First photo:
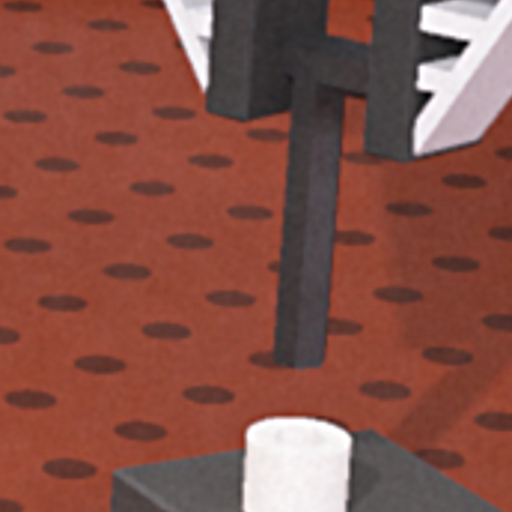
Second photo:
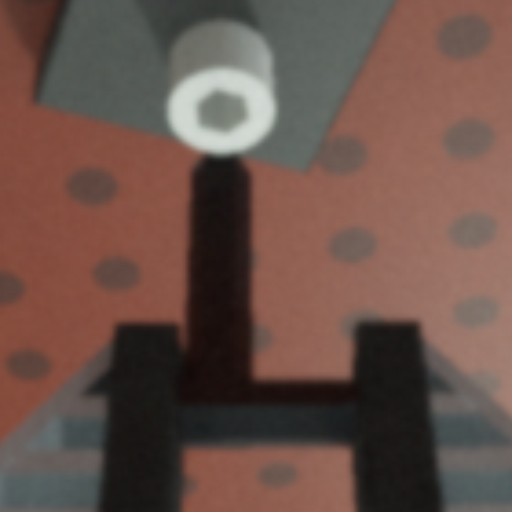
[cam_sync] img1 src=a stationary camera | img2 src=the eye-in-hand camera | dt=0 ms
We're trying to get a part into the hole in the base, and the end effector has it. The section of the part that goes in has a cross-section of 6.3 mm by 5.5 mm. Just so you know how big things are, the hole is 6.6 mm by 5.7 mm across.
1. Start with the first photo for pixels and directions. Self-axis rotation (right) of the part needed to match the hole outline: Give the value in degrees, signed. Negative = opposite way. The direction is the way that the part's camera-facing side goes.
-20
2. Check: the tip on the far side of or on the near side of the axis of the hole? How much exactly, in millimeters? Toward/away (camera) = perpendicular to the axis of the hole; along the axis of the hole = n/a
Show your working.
The first photo: tip at (298, 362), hole at (298, 437)
The second photo: tip at (221, 171), hole at (221, 111)
Let g be the gap along the axis, d the offset away from the first photo's camera, and s the offset to the right in the first photo
s ≈ -0.5 mm
In the first photo it looks 8.2 mm out along the axis: 0.93 g + 0.37 d = 8.2
In the second photo it looks 6.1 mm out along the axis: 0.63 g - 0.63 d - 0.45 s = 6.1
Solving: g = 9.0 mm, d = -0.4 mm
Answer: Near side, 0.4 mm
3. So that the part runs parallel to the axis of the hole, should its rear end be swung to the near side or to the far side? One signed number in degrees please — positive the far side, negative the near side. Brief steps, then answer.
If it were straight, the part would be seen about 69° from end-on
It's seen about 73° from end-on
Its rear end leans 73 - 69 = 4° to the far side, so its tip points to the near side
Answer: -4
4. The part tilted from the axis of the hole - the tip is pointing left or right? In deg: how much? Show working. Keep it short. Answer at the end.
Tip at (298, 362)
30 mm back along its center line: (318, 98)
If it were straight, that would be at (315, 103)
The difference has a component of 3.1 px right
At about 9.38 px/mm, that's 3.1 / 9.38 = 0.3 mm
Its rear end leans asin(0.3 / 30) = 1° that way, so its tip points left
Answer: Left, 1 degree
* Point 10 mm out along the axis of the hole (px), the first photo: (304, 353)
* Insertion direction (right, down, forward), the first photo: [0.00, 0.95, 0.30]
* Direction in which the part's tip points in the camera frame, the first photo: [-0.02, 0.97, 0.24]
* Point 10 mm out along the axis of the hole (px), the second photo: (223, 173)
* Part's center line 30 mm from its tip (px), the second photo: (218, 379)
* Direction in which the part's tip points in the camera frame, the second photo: [-0.01, -0.68, 0.74]
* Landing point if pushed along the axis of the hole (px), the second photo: (219, 115)
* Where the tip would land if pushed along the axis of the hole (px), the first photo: (293, 438)
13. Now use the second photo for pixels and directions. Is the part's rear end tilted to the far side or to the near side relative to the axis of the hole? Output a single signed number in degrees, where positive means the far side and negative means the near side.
-3
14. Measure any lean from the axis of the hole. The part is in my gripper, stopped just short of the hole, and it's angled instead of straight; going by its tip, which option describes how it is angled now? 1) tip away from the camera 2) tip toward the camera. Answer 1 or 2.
1
